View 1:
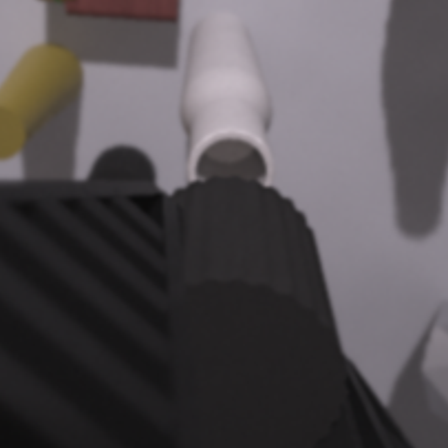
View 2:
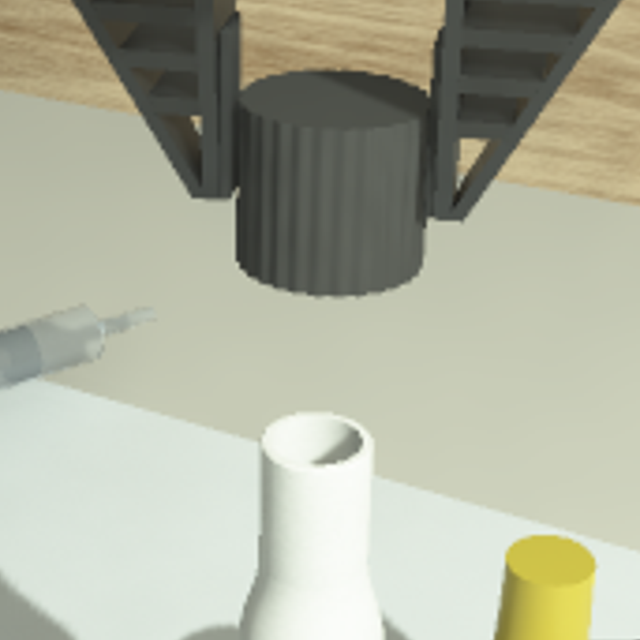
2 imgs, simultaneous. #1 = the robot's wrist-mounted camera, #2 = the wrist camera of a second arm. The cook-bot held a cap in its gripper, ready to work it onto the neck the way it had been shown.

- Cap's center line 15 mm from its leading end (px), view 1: (226, 355)

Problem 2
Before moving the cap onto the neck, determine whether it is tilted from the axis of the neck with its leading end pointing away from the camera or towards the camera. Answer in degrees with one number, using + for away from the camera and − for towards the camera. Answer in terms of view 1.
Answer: -2

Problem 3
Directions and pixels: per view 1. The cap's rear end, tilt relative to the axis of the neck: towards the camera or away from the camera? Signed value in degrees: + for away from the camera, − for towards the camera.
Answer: 2

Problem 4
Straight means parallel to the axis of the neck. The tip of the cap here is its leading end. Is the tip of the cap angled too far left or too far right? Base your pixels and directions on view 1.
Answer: Too far right

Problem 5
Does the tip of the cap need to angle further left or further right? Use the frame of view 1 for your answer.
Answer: Further left
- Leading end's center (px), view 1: (227, 257)
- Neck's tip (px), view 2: (316, 440)
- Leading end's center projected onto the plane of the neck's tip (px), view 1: (222, 173)

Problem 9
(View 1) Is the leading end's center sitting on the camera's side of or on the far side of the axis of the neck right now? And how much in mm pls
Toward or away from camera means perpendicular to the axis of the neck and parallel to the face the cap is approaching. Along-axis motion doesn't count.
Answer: Far side, 0.2 mm
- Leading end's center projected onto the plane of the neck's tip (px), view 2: (323, 436)
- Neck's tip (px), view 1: (231, 171)
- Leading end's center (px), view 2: (329, 259)
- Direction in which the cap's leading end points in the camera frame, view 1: [0.05, -0.28, 0.96]
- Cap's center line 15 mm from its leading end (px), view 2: (334, 126)
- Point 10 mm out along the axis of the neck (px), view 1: (233, 203)
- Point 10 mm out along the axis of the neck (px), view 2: (318, 364)

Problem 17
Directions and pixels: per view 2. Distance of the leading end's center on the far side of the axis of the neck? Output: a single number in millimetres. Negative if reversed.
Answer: 1.0
